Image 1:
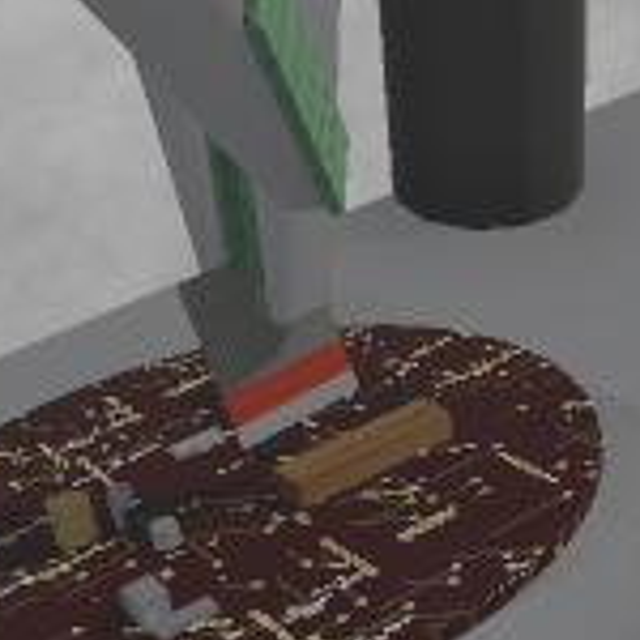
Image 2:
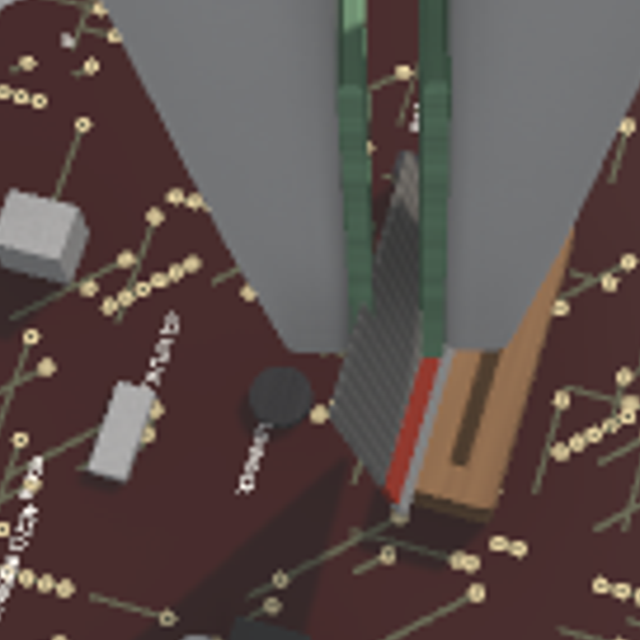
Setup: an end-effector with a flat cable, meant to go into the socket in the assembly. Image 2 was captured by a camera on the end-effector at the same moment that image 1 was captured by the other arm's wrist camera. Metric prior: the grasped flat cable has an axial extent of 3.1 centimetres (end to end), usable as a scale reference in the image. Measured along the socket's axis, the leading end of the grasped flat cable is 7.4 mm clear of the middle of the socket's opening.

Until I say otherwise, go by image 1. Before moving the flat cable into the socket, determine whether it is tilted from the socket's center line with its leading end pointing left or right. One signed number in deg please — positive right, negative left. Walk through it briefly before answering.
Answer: Leading end at (302, 417)
30 mm back along its center line: (240, 260)
If it were straight, that would be at (263, 259)
The difference has a component of 22.4 px left
At about 6.15 px/mm, that's 22.4 / 6.15 = 3.6 mm
Its back end leans asin(3.6 / 30) = 7° that way, so its leading end points right
Final answer: 7
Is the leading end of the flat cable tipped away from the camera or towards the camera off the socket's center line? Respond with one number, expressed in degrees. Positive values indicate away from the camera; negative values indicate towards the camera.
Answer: -6
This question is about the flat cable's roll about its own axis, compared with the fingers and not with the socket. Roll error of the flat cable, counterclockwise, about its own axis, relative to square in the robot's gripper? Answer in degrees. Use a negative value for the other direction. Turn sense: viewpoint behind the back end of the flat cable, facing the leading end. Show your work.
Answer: Across its leading end, its midline runs from (244, 448) to (357, 388)
Square in the fingers, that would run from (255, 450) to (345, 387)
So it's rolled about 17° clockwise
Final answer: -17
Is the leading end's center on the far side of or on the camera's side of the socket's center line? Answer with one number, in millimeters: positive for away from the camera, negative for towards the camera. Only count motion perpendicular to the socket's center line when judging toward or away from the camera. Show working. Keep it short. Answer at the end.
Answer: Image 1: leading end at (302, 417), socket at (362, 439)
Image 2: leading end at (435, 399), socket at (490, 352)
Let g be the gap along the axis, d the offset away from image 1's camera, and s the offset to the right in image 1
s ≈ -9.3 mm
In image 1 it looks 6.0 mm out along the axis: 0.89 g + 0.45 d + 0.01 s = 6.0
In image 2 it looks -5.1 mm across the axis (right is positive): -0.77 d + 0.64 s = -5.1
Solving: g = 7.4 mm, d = -1.1 mm
Final answer: -1.1
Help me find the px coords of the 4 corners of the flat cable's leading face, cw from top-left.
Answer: (243, 448), (356, 388), (358, 388), (245, 449)
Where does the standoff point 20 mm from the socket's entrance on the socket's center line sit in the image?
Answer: (339, 338)
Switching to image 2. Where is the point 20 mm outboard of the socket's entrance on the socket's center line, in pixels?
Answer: (491, 272)
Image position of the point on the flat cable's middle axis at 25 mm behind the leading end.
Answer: (383, 306)
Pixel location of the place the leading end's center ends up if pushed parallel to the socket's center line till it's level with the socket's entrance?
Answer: (437, 425)
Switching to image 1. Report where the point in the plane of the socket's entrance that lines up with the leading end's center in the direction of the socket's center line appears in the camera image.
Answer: (311, 454)
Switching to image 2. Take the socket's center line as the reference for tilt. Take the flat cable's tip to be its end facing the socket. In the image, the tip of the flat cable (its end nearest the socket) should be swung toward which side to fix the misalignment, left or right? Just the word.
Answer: left
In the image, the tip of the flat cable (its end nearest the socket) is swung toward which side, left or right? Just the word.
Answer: right
